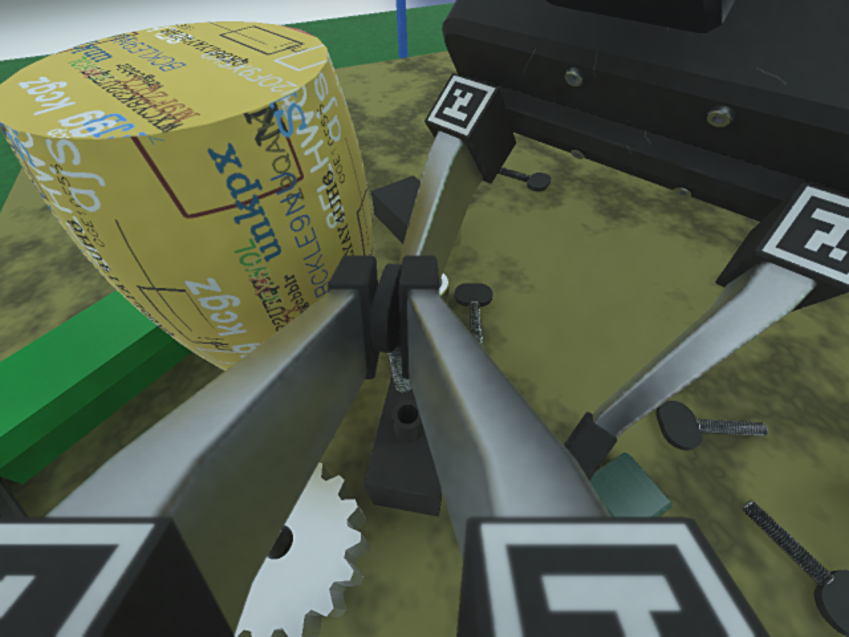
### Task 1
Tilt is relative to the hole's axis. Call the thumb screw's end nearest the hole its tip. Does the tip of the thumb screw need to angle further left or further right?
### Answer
Further left

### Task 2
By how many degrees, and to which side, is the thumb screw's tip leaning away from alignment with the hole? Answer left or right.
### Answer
2 degrees, right
